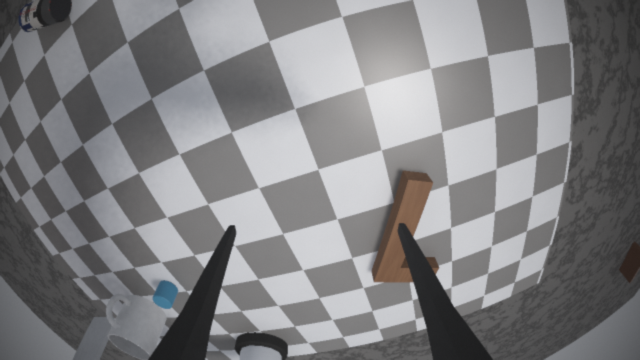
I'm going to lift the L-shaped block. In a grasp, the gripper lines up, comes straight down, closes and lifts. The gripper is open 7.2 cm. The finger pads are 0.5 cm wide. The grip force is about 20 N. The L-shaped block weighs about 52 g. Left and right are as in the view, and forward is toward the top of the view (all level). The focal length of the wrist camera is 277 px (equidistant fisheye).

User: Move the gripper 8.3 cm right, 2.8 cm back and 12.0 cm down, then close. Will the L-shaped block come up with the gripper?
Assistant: No

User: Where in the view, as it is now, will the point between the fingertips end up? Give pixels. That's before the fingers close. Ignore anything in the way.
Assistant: (409, 165)

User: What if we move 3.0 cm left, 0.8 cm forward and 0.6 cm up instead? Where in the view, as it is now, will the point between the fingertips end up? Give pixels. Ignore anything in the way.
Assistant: (242, 222)

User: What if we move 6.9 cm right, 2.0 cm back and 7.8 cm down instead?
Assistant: (410, 179)

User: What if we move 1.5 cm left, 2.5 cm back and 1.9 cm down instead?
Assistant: (289, 243)

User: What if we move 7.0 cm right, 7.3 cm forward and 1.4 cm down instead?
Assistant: (482, 62)

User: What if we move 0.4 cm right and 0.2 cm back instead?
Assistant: (326, 232)

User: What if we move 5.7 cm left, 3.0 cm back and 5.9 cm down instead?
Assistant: (234, 208)

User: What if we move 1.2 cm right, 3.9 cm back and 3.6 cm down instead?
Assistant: (335, 240)
